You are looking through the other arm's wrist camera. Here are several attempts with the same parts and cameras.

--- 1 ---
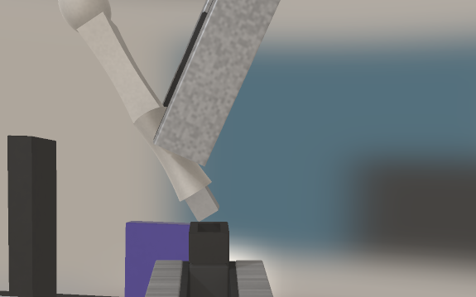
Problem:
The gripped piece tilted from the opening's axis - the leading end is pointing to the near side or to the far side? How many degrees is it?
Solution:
7.2° to the near side
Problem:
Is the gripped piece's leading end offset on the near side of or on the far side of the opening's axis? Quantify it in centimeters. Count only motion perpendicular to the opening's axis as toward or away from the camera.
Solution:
0.37 cm to the near side

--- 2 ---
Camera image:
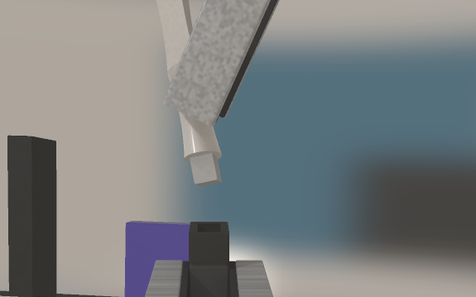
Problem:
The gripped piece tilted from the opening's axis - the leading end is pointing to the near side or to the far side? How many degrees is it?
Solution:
13.7° to the near side
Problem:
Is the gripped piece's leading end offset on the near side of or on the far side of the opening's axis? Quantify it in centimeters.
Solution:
0.00 cm

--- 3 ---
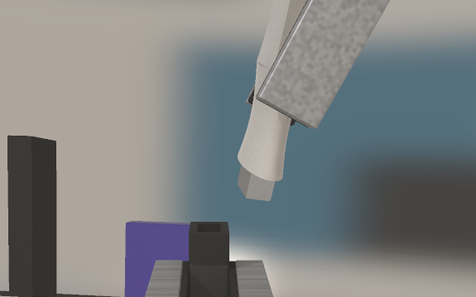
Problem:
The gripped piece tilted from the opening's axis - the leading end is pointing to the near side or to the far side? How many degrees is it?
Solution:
8.5° to the far side
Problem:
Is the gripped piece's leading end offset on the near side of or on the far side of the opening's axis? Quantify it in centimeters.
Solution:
1.41 cm to the near side

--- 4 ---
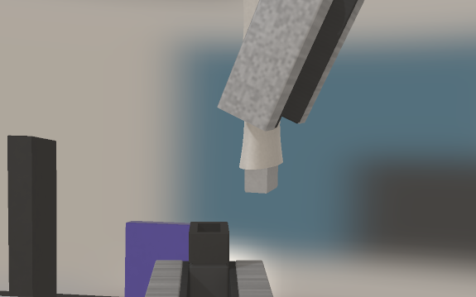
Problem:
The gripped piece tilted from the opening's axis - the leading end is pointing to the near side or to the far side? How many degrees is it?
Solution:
0.6° to the far side

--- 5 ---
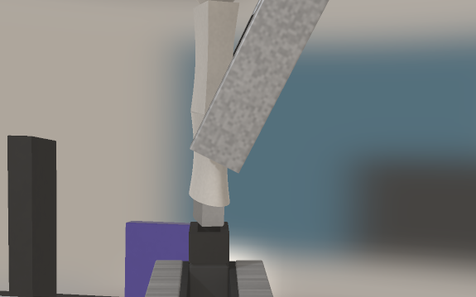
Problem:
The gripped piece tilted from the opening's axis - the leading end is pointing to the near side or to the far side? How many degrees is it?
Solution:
1.8° to the far side
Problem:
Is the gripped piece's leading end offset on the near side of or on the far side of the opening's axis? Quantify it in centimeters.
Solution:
0.15 cm to the far side
